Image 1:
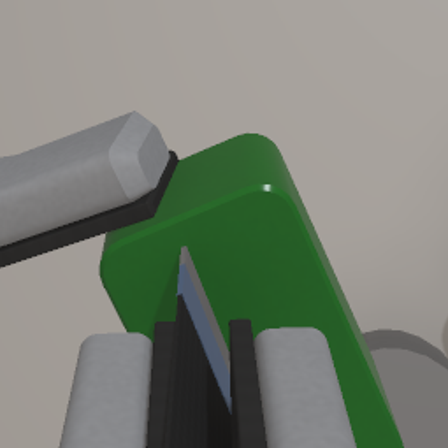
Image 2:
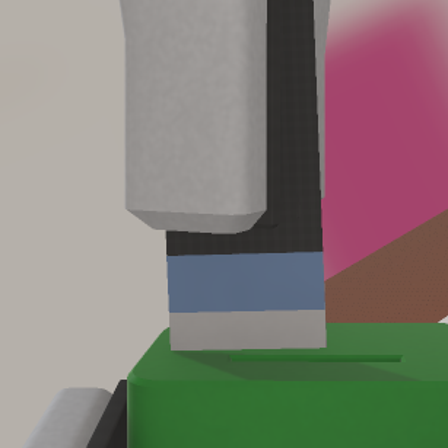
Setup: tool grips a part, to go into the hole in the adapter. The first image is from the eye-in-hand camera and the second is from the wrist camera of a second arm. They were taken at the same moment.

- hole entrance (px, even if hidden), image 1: (224, 377)
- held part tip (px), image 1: (212, 317)
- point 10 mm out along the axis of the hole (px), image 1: (228, 440)
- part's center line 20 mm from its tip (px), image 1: (210, 443)
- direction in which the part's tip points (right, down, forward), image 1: [0.03, -0.18, 0.98]
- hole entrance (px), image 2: (315, 358)
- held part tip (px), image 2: (248, 348)
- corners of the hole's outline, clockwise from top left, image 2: (231, 355), (400, 355), (402, 361), (229, 360)
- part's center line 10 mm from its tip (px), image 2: (244, 253)
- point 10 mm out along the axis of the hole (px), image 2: (315, 260)
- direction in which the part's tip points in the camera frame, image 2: [0.04, 1.00, 0.03]
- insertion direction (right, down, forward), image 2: [0.00, 1.00, 0.01]
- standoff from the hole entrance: 0.5 mm
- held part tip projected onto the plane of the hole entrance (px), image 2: (248, 352)
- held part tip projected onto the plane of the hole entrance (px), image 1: (212, 314)

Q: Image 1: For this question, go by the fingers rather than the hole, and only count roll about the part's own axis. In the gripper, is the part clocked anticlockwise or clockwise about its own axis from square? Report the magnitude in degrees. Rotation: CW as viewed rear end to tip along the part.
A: anticlockwise, 19°

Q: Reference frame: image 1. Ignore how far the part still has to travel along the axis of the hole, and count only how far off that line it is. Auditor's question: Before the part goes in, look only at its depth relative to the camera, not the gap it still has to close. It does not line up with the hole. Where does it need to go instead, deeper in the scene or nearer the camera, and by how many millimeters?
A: Deeper in the scene, 7.2 mm

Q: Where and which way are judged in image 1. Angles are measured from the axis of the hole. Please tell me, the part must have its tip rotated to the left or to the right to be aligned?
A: To the left.

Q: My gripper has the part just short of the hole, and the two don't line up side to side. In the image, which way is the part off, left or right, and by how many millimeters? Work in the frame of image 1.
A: Left, 0.9 mm

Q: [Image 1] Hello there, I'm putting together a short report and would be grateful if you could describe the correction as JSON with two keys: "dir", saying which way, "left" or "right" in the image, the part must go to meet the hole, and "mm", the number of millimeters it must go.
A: {"dir": "right", "mm": 0.9}

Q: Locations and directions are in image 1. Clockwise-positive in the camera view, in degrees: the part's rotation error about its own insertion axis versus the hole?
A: 3°

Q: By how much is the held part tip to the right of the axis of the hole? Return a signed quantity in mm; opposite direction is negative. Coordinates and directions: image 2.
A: -6.9

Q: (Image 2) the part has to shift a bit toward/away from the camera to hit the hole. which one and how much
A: toward, 2.1 mm

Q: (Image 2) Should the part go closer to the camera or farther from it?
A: Closer
